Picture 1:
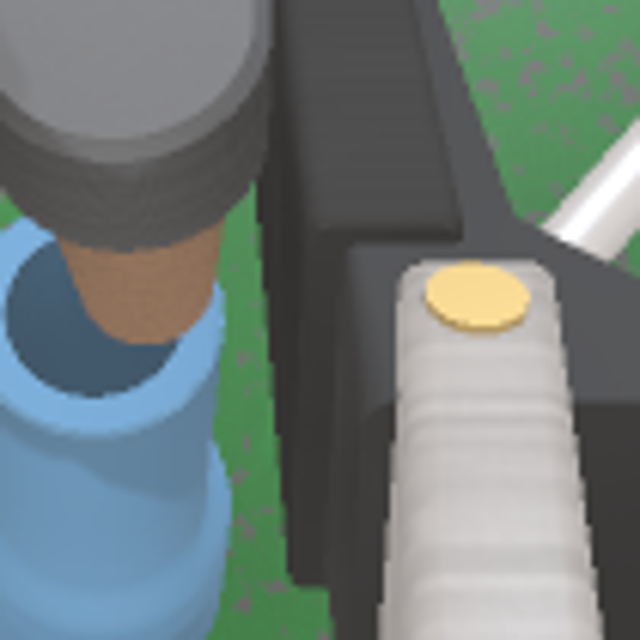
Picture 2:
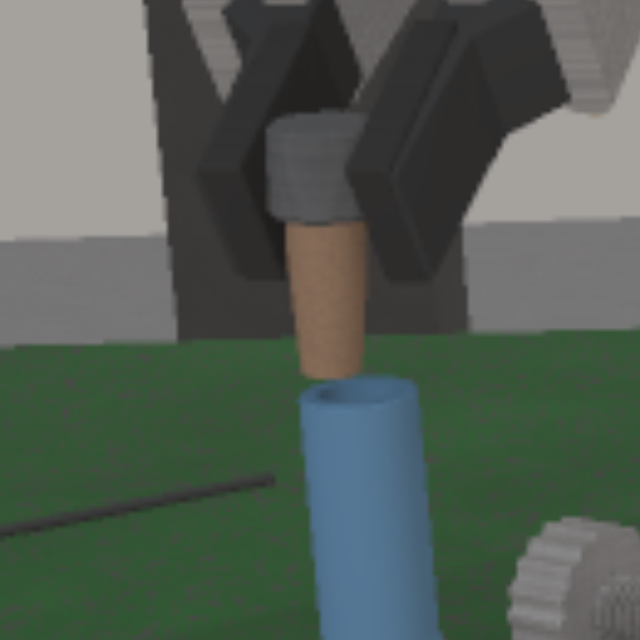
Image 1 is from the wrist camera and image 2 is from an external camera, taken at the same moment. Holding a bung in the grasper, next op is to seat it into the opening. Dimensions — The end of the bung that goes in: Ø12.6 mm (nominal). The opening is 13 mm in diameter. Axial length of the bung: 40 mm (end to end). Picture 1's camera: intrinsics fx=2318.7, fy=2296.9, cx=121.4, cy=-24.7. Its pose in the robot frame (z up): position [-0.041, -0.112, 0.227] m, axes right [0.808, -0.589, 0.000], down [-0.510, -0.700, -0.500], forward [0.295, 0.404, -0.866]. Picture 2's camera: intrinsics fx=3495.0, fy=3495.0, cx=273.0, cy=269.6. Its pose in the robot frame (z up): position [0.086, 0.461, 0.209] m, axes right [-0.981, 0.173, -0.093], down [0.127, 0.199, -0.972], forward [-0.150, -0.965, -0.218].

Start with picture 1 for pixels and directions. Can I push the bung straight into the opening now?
Not yet. Tilt the bung's rear end 3° right, pivoting on its tip. Shift the bung 3.8 mm left and 0.9 mm to the near side. Then guide it straight in.
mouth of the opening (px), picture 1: [94, 312]
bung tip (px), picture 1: [147, 282]
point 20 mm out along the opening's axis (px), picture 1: [91, 197]
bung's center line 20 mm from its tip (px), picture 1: [132, 163]
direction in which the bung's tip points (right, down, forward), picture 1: [0.05, 0.50, 0.87]
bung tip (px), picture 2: [332, 370]
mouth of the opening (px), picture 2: [358, 391]
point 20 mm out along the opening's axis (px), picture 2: [346, 267]
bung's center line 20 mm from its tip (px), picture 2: [327, 246]
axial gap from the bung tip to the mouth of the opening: 3.5 mm
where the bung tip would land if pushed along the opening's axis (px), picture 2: [334, 392]
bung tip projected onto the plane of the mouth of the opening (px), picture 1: [146, 300]
